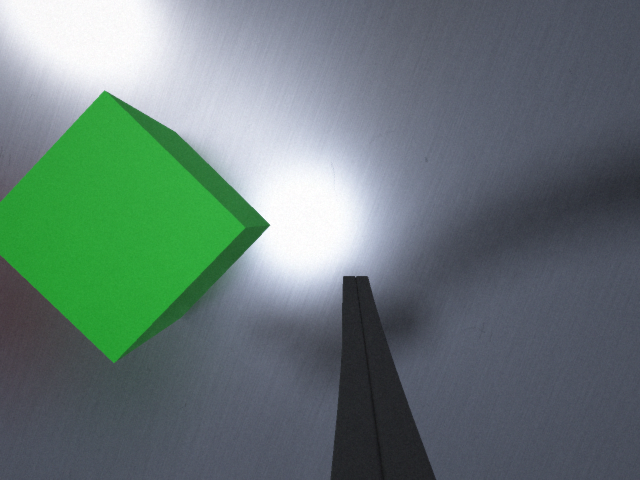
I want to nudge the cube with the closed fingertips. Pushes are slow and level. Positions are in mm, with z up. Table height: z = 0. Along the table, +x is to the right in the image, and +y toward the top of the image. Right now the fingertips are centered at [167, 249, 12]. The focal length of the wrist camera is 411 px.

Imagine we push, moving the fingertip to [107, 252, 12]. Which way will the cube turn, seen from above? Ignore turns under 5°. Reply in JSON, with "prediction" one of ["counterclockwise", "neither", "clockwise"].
{"prediction": "clockwise"}
